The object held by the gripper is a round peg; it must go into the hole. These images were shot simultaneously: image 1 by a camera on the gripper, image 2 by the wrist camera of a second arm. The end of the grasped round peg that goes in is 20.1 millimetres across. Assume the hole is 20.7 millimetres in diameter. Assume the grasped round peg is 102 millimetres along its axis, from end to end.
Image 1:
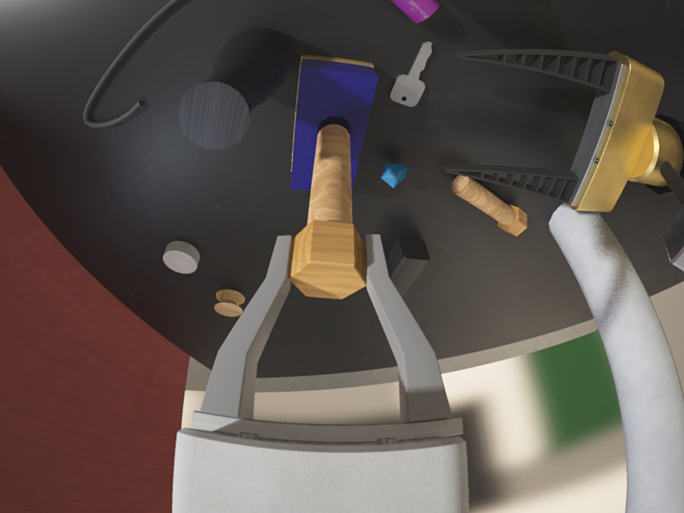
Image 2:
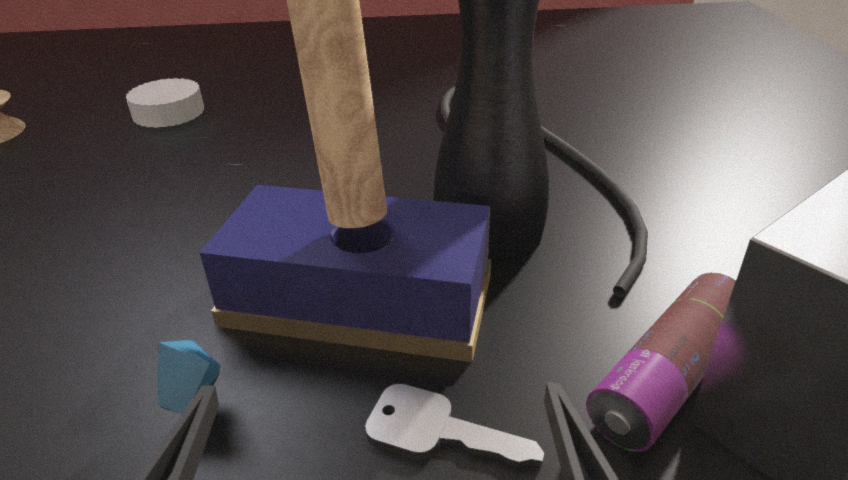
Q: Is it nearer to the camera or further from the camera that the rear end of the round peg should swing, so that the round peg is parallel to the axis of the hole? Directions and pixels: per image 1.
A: nearer

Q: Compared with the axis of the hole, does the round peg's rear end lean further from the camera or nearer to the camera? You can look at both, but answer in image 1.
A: further

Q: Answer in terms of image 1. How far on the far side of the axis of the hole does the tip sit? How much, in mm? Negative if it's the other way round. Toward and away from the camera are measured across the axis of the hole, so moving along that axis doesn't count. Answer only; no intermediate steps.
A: 1

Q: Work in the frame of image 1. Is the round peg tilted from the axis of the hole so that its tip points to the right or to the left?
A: right
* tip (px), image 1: (333, 138)
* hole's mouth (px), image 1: (334, 130)
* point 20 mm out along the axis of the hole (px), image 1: (336, 145)
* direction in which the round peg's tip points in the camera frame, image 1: [0.00, -0.82, 0.58]
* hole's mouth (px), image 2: (362, 234)
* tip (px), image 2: (357, 213)
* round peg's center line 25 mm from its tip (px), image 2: (346, 144)
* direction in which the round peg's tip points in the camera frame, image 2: [0.09, 0.86, 0.51]
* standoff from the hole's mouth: 8 mm
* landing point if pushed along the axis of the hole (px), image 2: (359, 232)
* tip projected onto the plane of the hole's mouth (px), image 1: (333, 132)

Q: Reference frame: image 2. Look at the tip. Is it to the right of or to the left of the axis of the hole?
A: left
